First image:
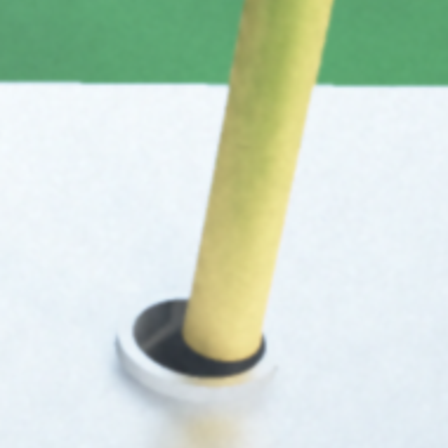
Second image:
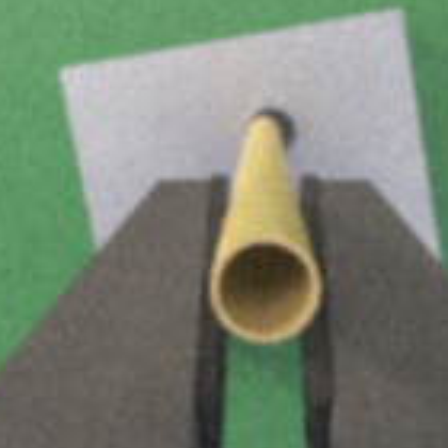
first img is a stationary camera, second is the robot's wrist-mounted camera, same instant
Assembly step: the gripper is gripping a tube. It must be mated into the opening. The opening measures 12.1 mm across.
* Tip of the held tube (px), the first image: (221, 336)
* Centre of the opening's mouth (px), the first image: (199, 337)
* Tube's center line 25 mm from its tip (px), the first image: (267, 102)
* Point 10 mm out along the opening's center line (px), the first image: (215, 246)
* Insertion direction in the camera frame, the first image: [-0.04, 0.79, 0.61]
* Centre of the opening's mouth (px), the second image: (270, 132)
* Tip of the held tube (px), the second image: (263, 131)
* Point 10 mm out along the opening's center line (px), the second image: (271, 136)
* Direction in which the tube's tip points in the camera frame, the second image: [0.00, -0.08, 1.00]
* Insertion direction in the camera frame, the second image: [-0.01, -0.11, 0.99]
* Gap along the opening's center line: 0.6 mm
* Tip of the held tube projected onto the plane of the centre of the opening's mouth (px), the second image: (263, 131)
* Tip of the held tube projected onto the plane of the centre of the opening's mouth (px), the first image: (220, 341)
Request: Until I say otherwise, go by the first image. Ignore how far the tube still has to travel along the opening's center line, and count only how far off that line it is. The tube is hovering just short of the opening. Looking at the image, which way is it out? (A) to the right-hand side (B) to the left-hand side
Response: A
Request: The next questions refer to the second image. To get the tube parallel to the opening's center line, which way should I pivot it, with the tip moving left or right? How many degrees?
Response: 0°
